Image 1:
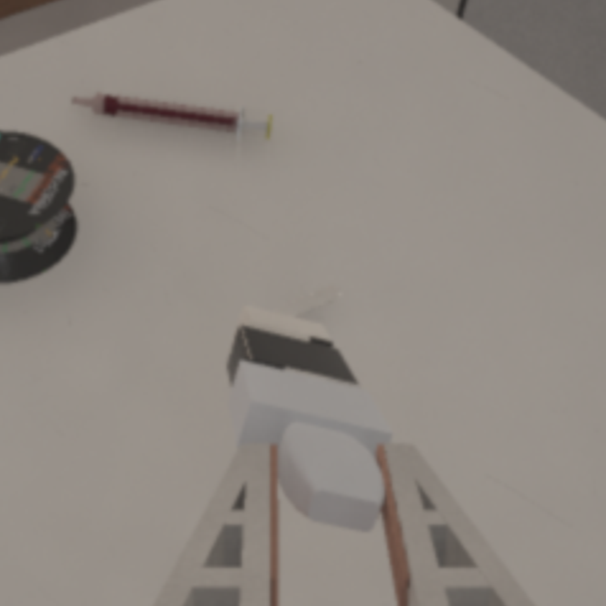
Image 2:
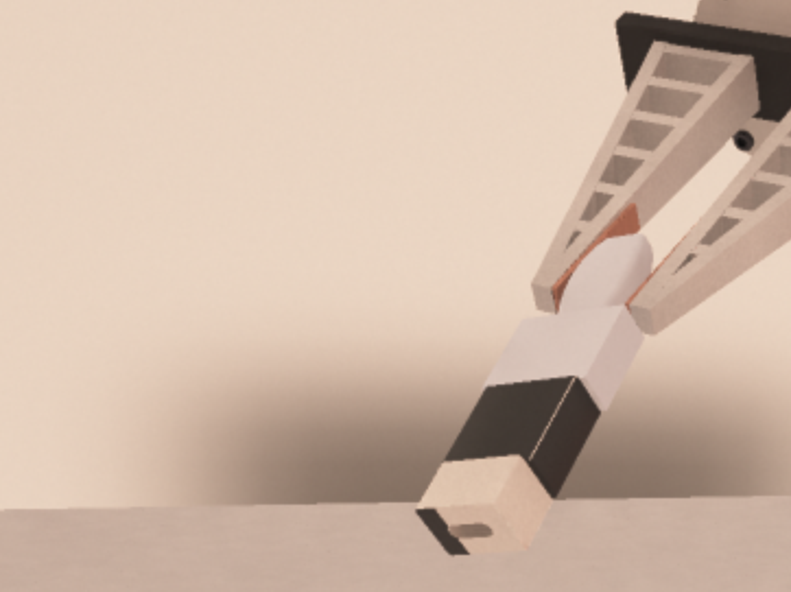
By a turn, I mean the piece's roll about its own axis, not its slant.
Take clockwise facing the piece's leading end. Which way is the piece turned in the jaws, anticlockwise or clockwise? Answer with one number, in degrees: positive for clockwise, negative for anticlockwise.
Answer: -16

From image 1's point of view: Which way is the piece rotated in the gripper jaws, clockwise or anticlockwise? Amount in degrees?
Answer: clockwise, 16 degrees

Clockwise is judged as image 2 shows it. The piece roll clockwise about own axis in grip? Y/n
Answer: no

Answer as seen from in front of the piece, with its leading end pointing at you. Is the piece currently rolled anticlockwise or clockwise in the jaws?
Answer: anticlockwise

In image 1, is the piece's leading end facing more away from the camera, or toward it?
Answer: away
